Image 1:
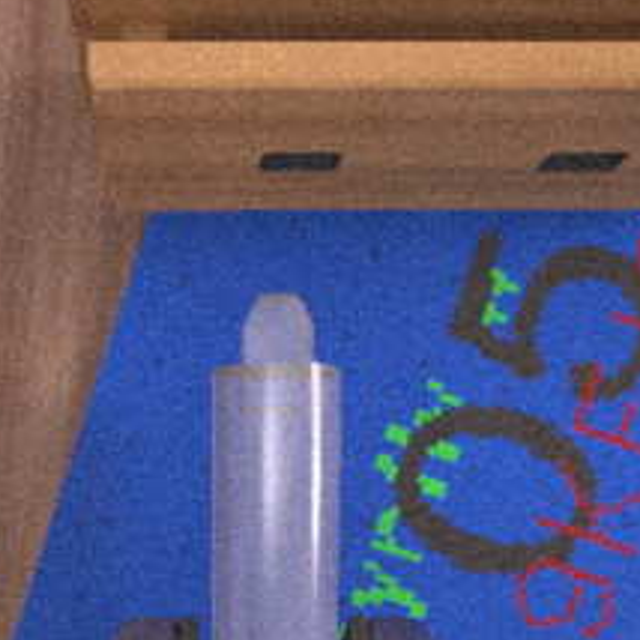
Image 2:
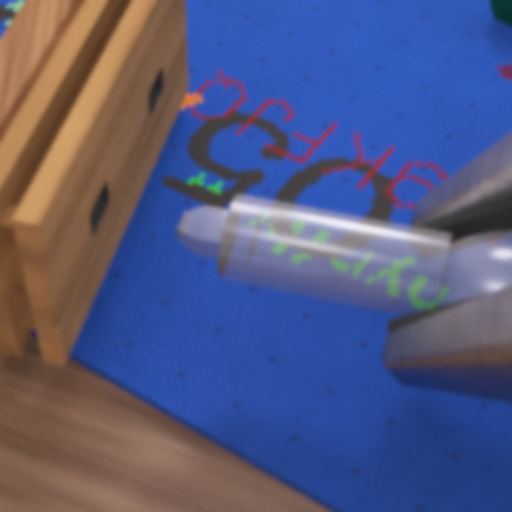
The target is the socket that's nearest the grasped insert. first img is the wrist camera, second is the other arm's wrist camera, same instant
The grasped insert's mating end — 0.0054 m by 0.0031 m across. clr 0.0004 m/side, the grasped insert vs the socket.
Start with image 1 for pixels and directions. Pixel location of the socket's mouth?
[299, 162]
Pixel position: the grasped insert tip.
[277, 297]
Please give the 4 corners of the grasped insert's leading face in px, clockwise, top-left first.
[258, 294], [298, 294], [295, 300], [256, 300]
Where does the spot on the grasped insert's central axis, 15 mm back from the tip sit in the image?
[275, 490]
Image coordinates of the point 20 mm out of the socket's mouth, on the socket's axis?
[297, 418]
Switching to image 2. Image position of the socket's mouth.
[99, 208]
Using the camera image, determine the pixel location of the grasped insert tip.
[181, 225]
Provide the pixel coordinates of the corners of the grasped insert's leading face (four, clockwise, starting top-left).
[184, 211], [185, 221], [177, 240], [177, 230]
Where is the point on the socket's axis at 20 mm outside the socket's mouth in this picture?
[261, 240]
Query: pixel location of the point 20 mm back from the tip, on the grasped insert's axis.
[352, 259]
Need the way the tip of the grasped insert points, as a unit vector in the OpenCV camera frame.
[-0.96, -0.20, 0.20]
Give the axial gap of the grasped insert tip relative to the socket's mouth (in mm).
10.9
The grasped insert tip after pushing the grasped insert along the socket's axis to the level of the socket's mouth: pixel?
[93, 208]
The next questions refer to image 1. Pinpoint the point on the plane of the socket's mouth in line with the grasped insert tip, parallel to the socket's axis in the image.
[278, 153]
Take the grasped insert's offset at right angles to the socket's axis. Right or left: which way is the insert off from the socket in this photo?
It's off to the left.
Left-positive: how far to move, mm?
-1.7 mm
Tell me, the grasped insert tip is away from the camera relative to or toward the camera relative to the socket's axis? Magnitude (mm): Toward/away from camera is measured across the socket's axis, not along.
2.0 mm toward
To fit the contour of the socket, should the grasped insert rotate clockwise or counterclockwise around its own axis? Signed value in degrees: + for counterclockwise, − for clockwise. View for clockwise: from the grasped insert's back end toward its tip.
0
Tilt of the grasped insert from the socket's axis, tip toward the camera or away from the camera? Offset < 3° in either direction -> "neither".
neither
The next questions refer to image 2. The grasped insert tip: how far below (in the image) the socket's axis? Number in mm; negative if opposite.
0.2
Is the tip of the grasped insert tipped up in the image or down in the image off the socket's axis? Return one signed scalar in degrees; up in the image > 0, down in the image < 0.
0
